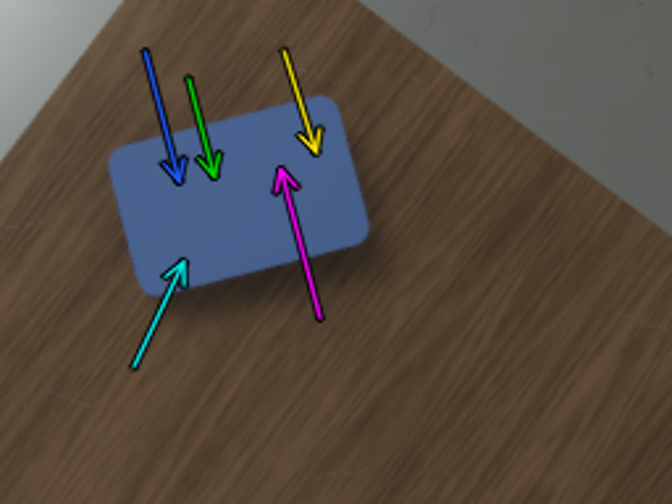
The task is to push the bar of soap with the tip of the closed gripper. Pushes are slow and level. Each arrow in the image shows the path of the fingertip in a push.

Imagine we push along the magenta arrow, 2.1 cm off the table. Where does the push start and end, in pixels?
From (320, 318) to (280, 169)

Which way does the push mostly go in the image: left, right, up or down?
up

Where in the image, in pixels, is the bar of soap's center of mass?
(234, 195)

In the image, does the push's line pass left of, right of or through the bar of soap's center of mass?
Right of it

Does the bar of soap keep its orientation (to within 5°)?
No
